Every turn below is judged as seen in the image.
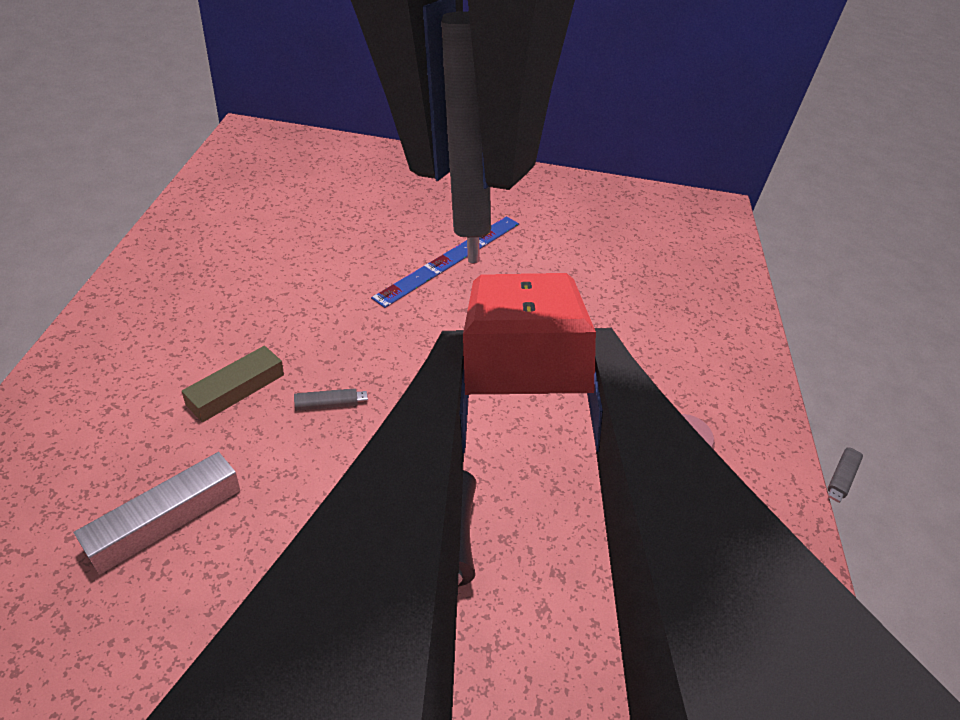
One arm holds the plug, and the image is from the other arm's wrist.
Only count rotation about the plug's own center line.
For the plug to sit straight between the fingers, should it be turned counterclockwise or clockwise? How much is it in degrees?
Clockwise, 25°
